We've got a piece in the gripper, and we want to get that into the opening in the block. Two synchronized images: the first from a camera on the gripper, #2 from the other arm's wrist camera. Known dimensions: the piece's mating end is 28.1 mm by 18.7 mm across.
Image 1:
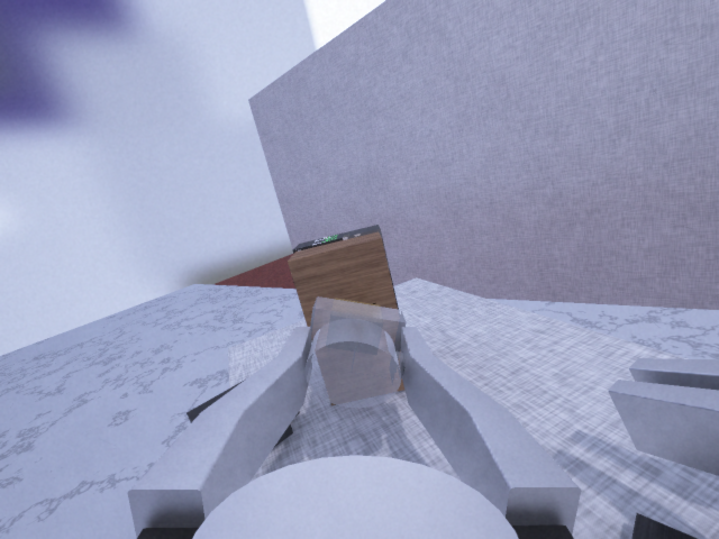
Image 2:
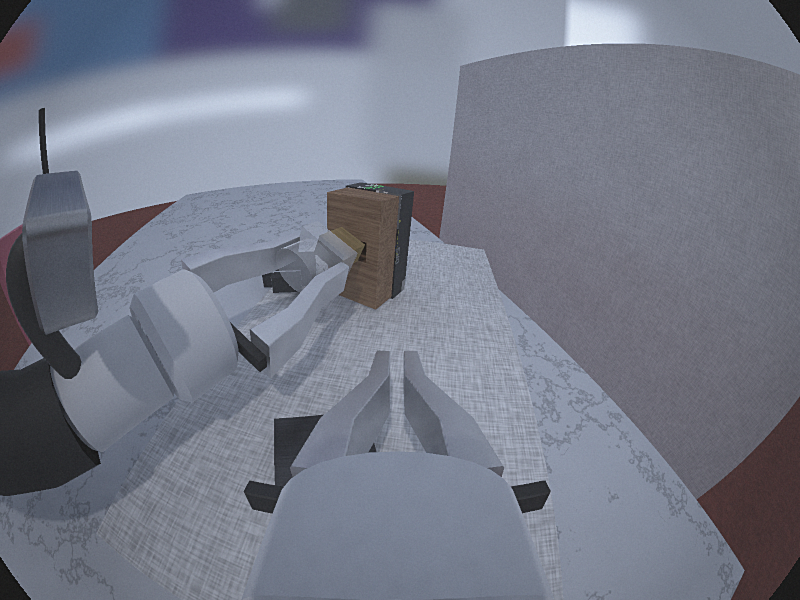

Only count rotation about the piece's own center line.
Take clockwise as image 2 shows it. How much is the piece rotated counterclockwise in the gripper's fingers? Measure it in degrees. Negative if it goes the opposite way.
-10
